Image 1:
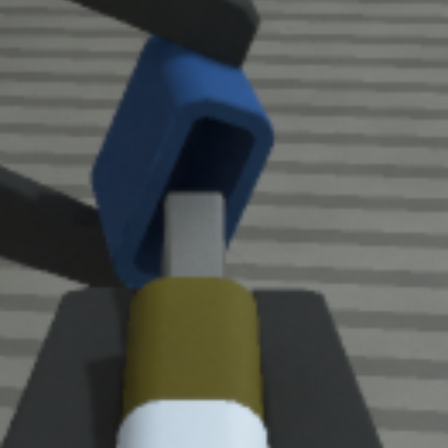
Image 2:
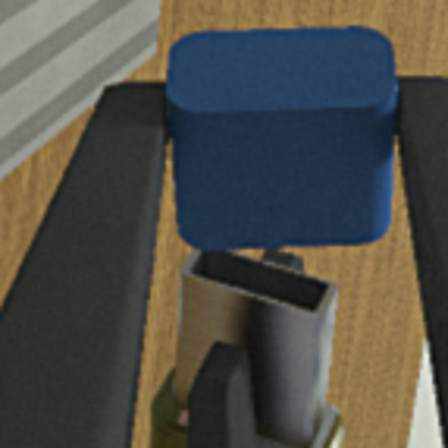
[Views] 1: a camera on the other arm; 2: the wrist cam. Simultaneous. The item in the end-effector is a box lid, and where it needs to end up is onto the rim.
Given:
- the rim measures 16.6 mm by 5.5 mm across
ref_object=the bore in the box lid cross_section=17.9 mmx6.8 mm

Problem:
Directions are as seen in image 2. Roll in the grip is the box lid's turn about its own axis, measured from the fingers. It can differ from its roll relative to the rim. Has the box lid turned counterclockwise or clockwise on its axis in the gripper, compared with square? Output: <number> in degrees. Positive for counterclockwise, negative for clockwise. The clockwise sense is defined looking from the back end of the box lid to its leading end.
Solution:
+1
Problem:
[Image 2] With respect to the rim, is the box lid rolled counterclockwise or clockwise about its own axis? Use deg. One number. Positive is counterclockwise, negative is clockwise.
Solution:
+22
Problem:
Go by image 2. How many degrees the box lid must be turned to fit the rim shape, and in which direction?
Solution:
22° clockwise
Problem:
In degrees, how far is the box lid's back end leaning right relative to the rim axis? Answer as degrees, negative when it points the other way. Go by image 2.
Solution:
-4
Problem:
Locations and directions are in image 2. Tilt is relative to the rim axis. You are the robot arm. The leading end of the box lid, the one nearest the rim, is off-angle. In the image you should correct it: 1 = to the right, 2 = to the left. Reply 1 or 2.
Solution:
2
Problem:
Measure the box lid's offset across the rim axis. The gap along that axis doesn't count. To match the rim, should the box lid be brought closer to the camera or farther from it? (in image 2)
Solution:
Farther
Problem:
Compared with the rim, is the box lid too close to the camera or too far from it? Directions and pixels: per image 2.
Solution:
Too close
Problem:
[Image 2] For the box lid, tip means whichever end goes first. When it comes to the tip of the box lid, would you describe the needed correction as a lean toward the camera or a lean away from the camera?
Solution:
Toward
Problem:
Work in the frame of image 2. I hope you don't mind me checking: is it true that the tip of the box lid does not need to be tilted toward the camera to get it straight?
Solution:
No
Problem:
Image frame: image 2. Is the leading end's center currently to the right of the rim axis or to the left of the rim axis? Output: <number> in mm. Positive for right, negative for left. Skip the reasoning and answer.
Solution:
+1.9
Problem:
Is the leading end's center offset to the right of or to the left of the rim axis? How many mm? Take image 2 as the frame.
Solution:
right, 1.9 mm
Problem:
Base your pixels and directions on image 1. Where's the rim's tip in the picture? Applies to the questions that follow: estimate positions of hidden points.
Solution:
(193, 270)
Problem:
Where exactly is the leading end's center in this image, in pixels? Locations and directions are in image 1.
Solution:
(193, 201)
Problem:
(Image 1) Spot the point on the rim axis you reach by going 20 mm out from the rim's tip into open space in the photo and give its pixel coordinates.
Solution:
(194, 176)
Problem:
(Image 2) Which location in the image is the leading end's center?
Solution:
(283, 207)
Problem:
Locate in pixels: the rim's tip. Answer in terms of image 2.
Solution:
(259, 278)
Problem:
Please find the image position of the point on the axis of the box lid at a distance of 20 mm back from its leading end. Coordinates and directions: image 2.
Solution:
(281, 67)
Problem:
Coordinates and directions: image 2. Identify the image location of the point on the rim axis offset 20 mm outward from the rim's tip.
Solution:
(271, 127)
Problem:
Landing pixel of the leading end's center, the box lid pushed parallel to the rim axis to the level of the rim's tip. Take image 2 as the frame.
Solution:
(276, 284)
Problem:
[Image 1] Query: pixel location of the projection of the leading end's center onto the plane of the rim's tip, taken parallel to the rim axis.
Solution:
(193, 252)
